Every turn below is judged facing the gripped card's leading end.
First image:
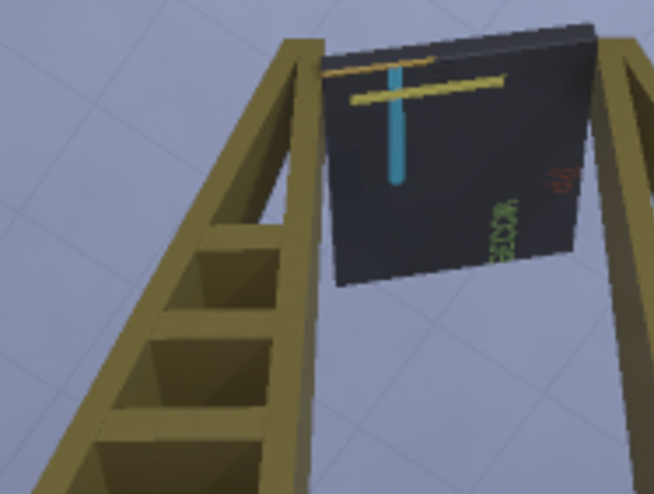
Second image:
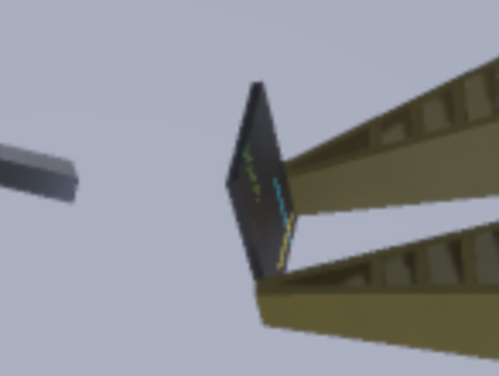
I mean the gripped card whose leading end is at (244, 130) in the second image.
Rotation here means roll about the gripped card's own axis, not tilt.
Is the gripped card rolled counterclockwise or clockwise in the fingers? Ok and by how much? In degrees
9 degrees clockwise
